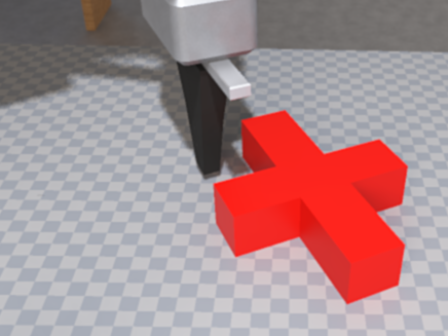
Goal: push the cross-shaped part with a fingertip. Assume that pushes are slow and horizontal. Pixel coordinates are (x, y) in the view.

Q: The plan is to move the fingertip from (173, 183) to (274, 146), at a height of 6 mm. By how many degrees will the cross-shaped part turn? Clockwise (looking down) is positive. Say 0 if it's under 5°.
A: 19
